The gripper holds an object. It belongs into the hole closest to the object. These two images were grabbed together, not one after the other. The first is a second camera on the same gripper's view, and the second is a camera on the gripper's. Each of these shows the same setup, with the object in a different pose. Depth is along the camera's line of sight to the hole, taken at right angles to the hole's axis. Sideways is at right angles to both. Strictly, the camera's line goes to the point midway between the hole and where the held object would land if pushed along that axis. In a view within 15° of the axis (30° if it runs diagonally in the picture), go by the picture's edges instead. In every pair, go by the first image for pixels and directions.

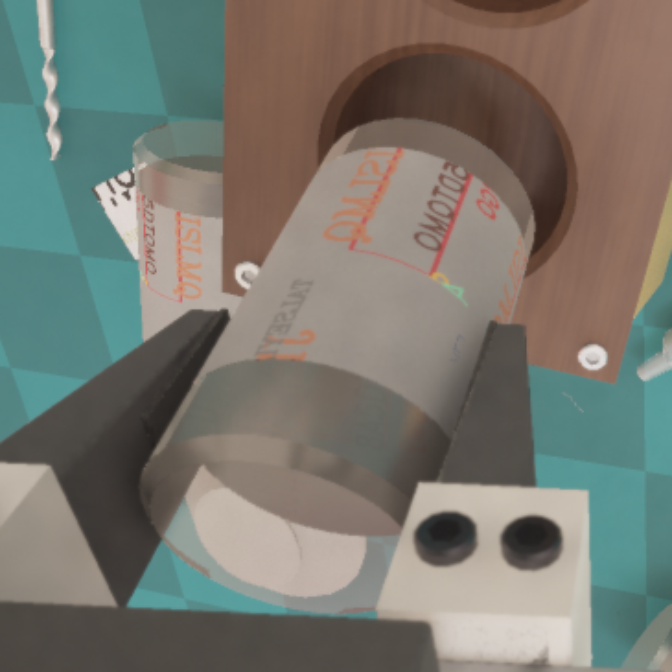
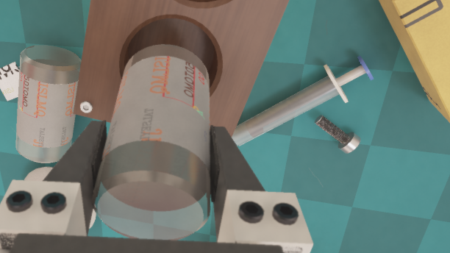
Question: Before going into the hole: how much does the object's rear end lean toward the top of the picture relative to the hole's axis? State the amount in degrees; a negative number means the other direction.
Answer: -14.5
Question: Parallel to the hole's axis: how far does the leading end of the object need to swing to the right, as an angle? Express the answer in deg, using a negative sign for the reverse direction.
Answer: -3.2
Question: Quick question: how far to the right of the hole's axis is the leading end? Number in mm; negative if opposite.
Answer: -2
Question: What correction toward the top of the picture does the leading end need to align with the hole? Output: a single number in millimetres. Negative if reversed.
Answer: 3
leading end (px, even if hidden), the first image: (430, 206)

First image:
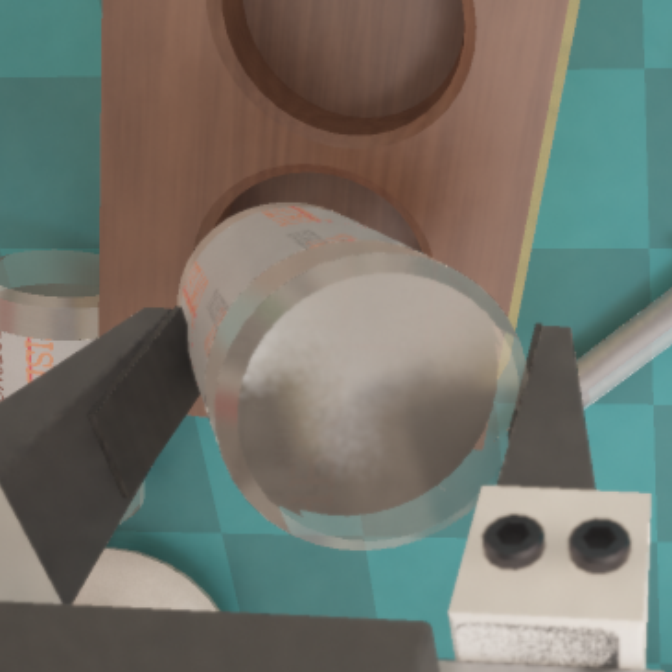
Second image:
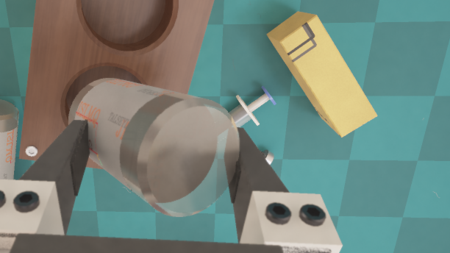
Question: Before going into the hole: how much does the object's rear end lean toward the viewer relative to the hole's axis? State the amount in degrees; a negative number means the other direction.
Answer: 17.1
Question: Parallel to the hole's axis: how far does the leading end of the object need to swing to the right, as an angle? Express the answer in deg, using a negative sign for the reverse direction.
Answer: 12.1
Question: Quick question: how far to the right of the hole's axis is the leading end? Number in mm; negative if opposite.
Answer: -2
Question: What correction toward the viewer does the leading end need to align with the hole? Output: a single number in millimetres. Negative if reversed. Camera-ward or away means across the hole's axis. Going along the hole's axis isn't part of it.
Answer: -1
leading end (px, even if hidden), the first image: (292, 305)

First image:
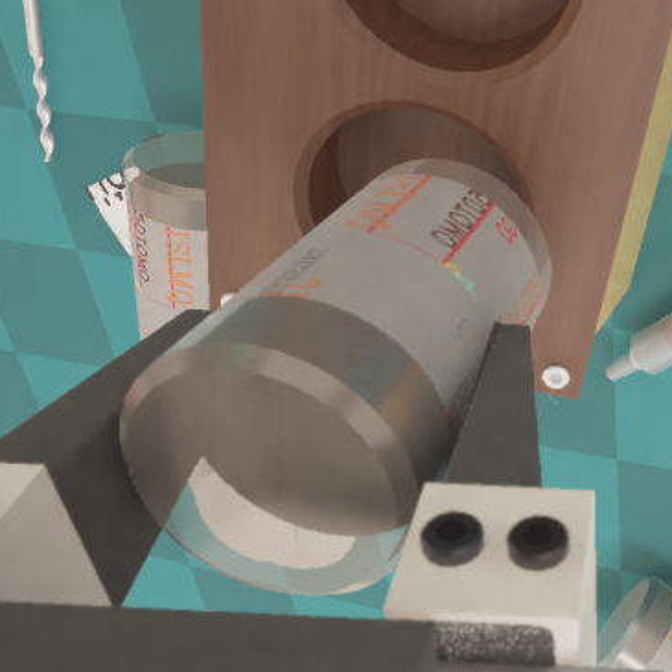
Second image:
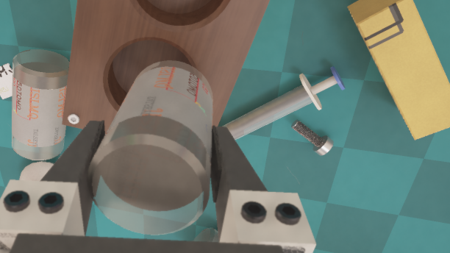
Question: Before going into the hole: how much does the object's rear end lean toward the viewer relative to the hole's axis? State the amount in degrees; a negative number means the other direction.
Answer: 1.7
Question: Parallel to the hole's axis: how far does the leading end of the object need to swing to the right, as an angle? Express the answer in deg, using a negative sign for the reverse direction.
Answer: -7.8
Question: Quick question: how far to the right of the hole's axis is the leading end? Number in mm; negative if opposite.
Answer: 9
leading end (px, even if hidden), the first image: (453, 255)

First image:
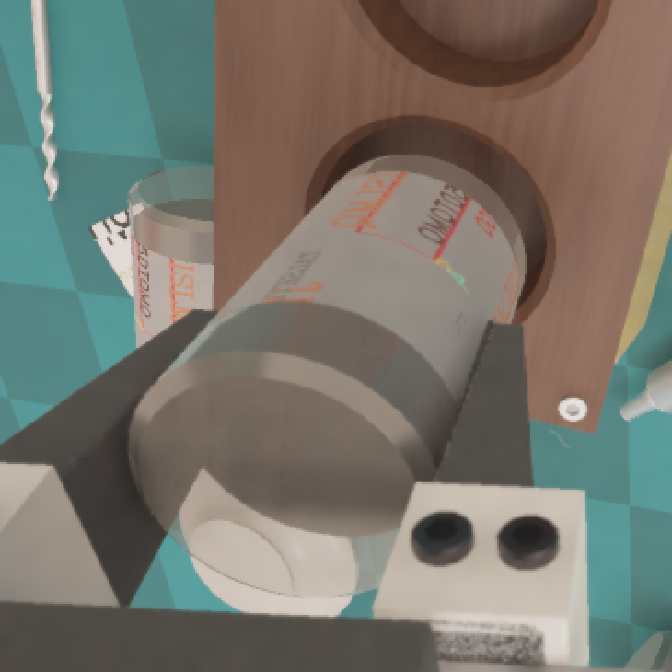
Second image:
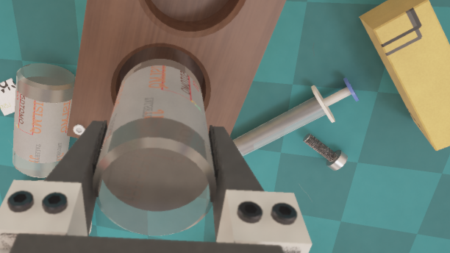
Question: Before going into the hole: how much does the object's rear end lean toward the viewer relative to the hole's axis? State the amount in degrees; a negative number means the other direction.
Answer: 0.0
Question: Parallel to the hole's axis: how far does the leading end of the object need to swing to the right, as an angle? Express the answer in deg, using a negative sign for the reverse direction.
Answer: 0.0
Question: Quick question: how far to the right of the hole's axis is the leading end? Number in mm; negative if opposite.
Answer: 0
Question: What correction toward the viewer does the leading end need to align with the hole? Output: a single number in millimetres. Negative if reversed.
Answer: 0
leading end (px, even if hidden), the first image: (424, 250)

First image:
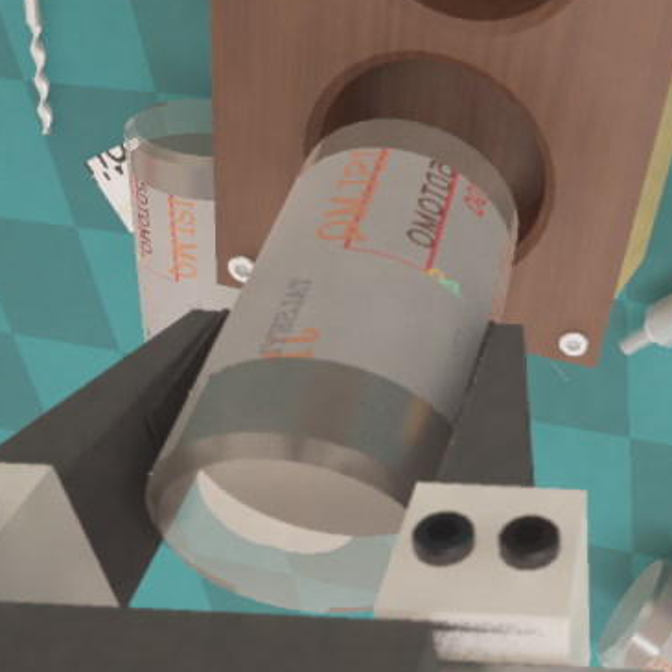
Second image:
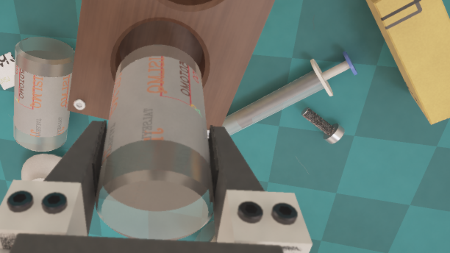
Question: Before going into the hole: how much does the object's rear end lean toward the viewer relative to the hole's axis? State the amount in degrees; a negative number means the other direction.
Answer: -8.0
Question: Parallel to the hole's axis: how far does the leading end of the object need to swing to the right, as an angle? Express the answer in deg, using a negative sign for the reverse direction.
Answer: 5.8
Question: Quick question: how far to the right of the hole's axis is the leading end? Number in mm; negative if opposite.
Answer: 0
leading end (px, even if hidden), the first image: (412, 207)
